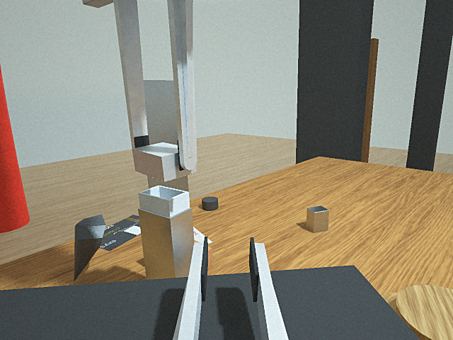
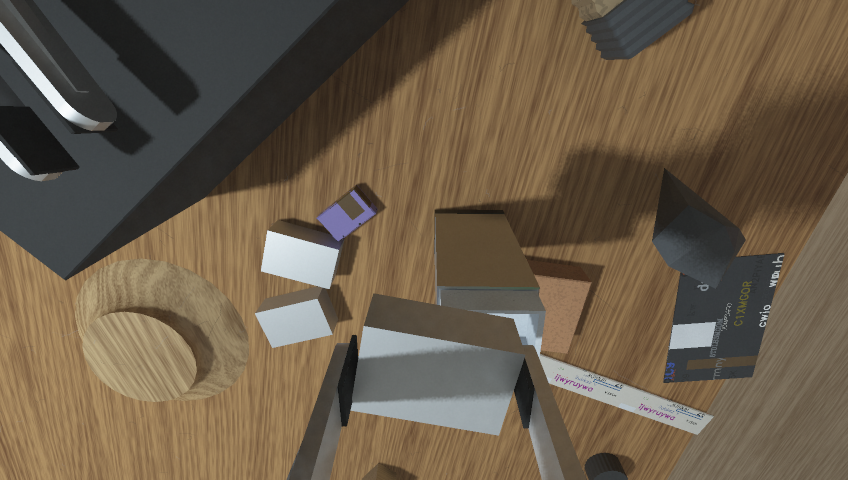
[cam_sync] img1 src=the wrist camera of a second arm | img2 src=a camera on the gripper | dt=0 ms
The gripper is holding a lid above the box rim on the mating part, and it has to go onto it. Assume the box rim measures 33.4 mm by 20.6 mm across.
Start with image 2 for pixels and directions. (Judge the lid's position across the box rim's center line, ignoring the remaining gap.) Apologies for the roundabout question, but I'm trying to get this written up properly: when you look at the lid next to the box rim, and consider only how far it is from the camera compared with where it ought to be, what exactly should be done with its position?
Move it farther from the camera
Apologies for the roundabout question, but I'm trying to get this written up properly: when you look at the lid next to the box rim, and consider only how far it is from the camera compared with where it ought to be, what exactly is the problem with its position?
It's too close to the camera
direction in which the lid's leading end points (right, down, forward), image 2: [0.03, -0.35, 0.94]
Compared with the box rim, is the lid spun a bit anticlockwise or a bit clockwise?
clockwise
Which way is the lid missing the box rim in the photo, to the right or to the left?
It's missing it to the left.
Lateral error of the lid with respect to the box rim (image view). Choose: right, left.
Left
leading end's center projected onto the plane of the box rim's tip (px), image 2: (434, 301)
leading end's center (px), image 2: (434, 344)
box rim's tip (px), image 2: (491, 337)
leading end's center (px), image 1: (165, 171)
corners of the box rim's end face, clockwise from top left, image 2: (441, 309), (545, 310), (538, 362), (440, 361)
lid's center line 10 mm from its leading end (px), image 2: (434, 367)
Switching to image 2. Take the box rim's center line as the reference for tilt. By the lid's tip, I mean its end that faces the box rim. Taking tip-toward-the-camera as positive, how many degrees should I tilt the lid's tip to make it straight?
2.6 degrees
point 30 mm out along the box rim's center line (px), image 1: (159, 153)
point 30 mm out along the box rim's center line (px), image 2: (506, 406)
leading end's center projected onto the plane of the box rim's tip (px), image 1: (167, 202)
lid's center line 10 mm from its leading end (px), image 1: (163, 157)
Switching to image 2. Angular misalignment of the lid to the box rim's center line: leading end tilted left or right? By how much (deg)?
0.3° right
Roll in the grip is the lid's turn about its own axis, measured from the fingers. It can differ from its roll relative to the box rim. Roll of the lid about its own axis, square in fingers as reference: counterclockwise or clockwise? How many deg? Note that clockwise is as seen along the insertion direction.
10.5° clockwise
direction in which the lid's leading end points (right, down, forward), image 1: [0.06, 0.96, 0.29]
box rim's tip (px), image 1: (163, 192)
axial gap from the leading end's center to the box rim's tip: 21.6 mm
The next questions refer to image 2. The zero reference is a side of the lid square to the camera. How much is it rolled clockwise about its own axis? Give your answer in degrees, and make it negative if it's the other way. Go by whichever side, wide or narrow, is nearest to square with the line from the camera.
11.1
